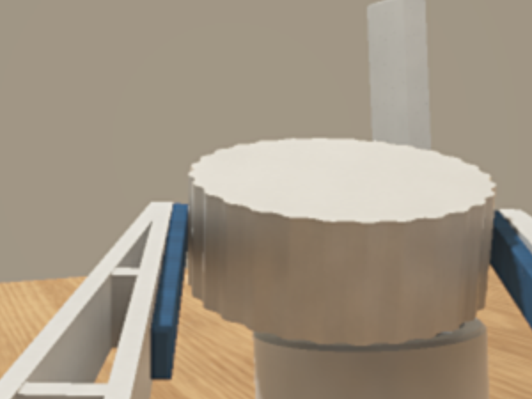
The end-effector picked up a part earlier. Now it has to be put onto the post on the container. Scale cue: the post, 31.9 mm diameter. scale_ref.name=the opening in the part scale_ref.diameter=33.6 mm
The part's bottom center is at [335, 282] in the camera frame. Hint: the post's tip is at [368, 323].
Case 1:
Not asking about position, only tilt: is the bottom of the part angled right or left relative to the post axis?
Left
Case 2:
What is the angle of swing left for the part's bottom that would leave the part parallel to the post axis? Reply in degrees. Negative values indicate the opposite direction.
-5
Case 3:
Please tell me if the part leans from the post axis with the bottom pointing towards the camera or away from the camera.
Away
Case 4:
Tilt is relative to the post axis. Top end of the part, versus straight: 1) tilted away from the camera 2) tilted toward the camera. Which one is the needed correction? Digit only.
1
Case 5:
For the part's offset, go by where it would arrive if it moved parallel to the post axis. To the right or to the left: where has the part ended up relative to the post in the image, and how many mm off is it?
To the left, 4.2 mm
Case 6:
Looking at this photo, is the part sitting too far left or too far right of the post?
It's sitting too far left.
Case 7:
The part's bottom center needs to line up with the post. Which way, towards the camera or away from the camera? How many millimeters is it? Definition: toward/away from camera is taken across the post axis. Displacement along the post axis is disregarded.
Away, 5.7 mm
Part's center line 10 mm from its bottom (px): [338, 211]
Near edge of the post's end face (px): [370, 345]
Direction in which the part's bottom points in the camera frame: [-0.02, 0.97, 0.24]
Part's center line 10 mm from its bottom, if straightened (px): [332, 207]
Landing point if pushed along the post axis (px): [337, 332]
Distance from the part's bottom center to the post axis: 7.0 mm
